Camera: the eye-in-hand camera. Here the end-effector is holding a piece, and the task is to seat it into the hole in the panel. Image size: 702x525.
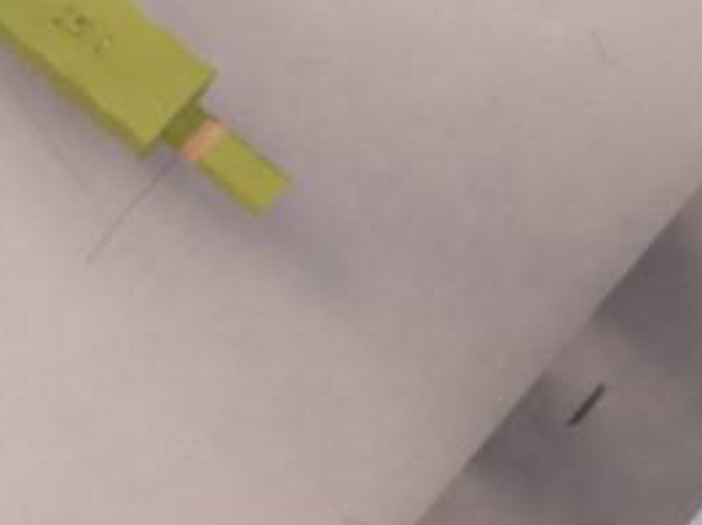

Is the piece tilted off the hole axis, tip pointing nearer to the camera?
Yes
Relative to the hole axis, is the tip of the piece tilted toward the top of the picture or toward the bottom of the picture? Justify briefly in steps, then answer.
Tip at (275,197)
20 mm back along its center line: (104,58)
If it were straight, that would be at (106,53)
The difference has a component of 5.6 px toward the bottom of the picture
At about 10.59 px/mm, that's 5.6 / 10.59 = 0.5 mm
Its tail end leans asin(0.5 / 20) = 1° that way, so its tip points toward the top of the picture
Final answer: Up
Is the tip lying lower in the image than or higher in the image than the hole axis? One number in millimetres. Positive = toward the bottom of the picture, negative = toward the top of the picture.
3.8
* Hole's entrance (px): (587,405)
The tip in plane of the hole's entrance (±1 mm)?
No
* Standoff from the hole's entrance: 29.4 mm
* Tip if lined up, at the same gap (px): (304,167)
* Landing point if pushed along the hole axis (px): (553,435)
